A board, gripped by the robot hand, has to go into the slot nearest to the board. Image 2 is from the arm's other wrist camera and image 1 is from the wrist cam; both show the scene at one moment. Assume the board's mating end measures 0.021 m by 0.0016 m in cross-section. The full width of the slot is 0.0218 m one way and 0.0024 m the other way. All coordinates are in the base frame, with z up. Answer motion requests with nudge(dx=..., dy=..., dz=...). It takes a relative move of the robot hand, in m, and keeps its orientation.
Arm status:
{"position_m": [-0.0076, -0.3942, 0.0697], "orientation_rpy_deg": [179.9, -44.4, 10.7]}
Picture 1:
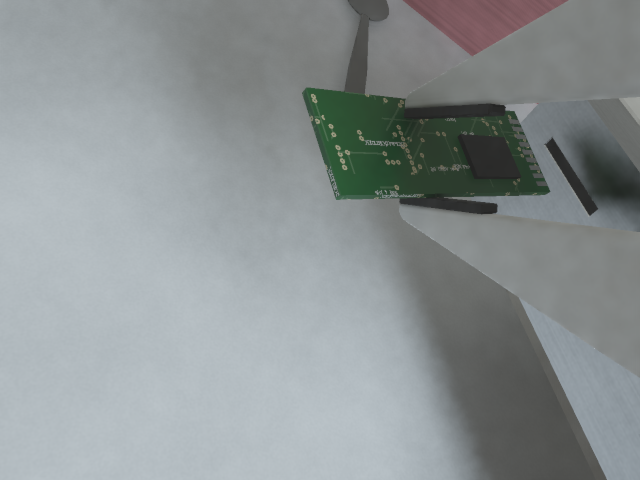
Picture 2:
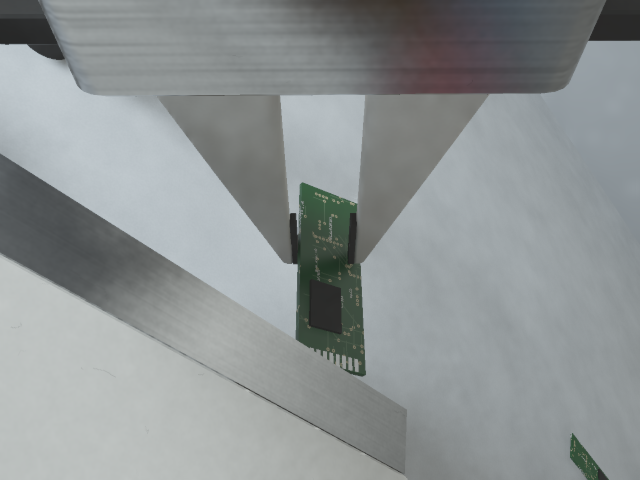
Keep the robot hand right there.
nudge(dx=0.0000, dy=0.0000, dz=0.0000)
